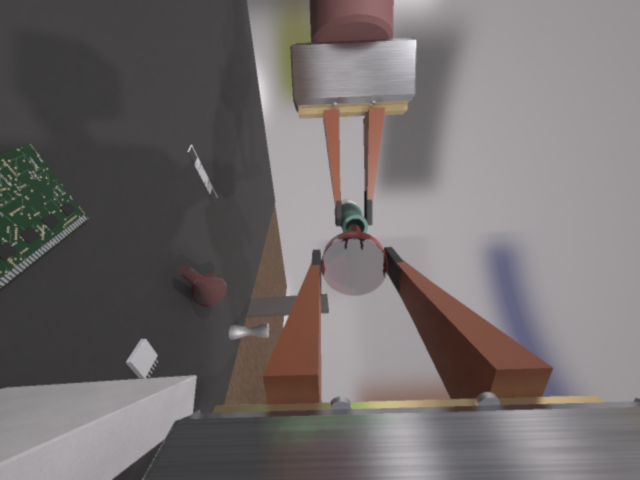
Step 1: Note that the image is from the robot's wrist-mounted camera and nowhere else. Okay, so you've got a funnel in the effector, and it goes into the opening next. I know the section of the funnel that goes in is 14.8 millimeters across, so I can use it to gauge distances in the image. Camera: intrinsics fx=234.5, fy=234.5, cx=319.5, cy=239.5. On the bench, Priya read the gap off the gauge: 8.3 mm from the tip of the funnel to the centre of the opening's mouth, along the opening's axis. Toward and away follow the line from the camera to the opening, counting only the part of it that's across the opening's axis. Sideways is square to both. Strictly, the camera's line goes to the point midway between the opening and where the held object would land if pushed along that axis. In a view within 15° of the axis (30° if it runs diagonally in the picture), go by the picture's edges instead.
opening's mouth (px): (355,227)
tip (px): (353,230)
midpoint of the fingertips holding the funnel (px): (352,258)
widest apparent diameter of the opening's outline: 19 px
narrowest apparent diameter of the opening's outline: 18 px
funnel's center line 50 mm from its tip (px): (353,252)
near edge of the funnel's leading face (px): (350,225)
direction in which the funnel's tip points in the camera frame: [0.13, -0.36, 0.92]
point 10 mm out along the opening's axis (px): (356,230)
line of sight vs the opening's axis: 17.1°
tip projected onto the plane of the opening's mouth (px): (352,228)
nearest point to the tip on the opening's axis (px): (356,229)
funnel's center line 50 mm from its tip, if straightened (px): (363,249)
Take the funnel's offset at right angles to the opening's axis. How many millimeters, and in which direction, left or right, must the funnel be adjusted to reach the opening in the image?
2.4 mm, right
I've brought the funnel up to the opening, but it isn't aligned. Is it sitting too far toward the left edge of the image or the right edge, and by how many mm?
The left edge, 2.4 mm
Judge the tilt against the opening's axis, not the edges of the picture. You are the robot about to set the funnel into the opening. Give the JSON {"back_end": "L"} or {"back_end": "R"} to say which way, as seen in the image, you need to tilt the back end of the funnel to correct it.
{"back_end": "R"}
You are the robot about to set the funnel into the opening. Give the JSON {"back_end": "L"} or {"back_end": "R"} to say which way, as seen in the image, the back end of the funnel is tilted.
{"back_end": "L"}
